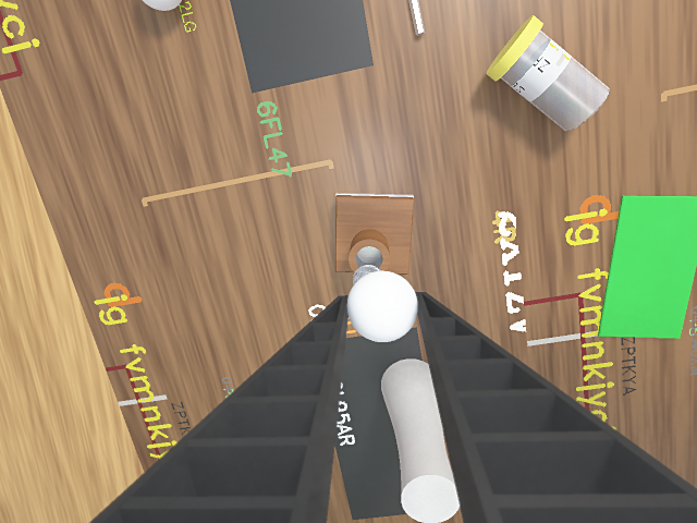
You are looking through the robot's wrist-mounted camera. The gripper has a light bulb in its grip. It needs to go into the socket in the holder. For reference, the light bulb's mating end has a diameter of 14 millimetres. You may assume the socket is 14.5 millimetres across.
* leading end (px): (367, 279)
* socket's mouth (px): (369, 259)
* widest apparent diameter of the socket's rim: 27 px
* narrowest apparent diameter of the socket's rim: 25 px
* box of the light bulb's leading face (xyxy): [352, 264, 382, 293]
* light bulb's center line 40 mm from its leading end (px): (388, 317)
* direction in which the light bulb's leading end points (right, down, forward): [-0.13, -0.29, 0.95]
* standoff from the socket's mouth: 40.8 mm
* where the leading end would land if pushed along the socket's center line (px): (368, 251)
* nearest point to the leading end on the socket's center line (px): (368, 288)
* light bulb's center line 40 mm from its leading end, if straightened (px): (366, 321)

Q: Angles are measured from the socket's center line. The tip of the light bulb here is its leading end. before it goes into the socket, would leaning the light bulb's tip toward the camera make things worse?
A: no

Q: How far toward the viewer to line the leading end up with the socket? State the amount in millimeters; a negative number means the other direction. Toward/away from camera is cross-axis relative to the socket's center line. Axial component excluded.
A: -4.2

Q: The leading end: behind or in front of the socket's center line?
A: in front

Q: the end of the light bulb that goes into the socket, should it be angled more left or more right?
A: right

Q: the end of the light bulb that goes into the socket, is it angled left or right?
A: left
